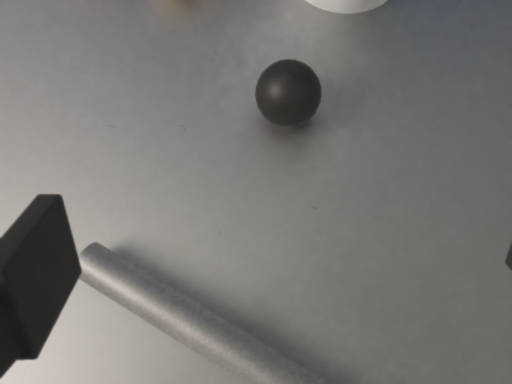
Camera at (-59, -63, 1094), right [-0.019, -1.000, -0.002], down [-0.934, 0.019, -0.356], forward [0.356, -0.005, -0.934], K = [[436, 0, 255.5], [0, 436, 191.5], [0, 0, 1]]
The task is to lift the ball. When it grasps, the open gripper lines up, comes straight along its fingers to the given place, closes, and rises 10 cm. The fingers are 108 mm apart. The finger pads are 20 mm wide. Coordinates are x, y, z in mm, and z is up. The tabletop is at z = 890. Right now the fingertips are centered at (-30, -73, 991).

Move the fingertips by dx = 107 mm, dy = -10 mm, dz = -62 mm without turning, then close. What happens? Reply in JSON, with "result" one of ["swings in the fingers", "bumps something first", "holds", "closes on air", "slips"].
{"result": "slips"}

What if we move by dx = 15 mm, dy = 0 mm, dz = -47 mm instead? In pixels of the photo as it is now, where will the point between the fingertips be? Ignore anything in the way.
(282, 225)

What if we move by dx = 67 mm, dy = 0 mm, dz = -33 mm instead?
(278, 78)

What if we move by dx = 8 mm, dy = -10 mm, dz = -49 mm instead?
(310, 246)

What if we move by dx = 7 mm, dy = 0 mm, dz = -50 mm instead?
(282, 250)
